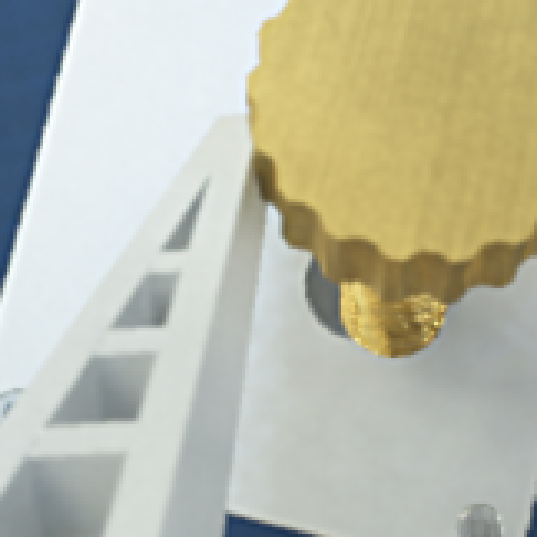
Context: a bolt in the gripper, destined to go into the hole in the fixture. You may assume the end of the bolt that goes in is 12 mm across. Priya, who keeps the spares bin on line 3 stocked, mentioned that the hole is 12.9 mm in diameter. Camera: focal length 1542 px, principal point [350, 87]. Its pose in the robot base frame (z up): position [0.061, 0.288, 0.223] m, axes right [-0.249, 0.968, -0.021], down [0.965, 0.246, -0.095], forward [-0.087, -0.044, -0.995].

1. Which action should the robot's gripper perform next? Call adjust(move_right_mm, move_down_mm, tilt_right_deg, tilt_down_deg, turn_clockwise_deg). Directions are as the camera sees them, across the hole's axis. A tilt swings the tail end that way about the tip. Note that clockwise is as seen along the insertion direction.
adjust(-3.9, -2.5, -2, 20, 0)

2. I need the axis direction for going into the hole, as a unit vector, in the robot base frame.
[0.00, 0.00, -1.00]

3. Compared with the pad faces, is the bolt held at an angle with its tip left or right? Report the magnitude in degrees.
Left, 6°

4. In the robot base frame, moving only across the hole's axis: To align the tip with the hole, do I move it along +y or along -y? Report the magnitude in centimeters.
-y, 0.44 cm

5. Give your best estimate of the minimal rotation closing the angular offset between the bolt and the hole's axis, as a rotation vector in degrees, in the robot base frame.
[-3, 20, 0]

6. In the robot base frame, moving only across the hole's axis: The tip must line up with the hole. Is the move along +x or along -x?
-x

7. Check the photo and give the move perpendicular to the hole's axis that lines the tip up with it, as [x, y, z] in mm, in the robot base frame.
[-1.4, -4.4, 0.0]

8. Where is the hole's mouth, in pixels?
[359, 284]

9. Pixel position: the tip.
[393, 308]

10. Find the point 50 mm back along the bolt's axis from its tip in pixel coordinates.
[421, 130]

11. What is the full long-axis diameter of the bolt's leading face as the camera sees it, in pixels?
102 px

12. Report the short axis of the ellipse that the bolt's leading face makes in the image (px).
97 px

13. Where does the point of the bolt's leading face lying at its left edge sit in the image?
[342, 308]

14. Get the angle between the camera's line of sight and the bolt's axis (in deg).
17°

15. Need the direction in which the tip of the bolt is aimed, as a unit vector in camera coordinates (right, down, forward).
[-0.02, 0.43, 0.90]

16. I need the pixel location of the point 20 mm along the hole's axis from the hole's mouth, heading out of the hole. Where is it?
[356, 290]

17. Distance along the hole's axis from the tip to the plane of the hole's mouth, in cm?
Can't tell exactly when looking along the axis: roughly 0.00 to 1.30 cm. A side view would settle it.

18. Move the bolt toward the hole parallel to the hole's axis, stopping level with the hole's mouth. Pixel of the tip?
[393, 306]

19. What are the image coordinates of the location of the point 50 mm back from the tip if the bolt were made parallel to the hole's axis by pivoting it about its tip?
[397, 338]

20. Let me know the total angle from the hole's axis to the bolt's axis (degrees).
20°
